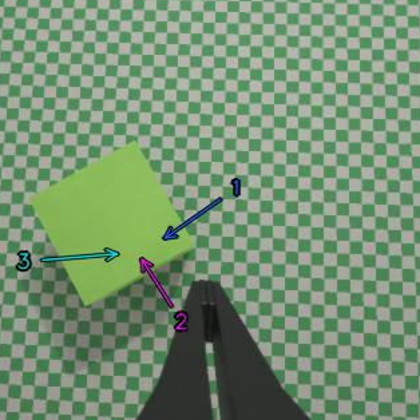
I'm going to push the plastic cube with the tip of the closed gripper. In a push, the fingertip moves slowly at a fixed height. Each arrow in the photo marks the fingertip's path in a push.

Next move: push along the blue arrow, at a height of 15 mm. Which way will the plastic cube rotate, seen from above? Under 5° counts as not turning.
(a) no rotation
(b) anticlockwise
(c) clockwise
c

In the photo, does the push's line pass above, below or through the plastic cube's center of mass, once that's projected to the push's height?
Below it
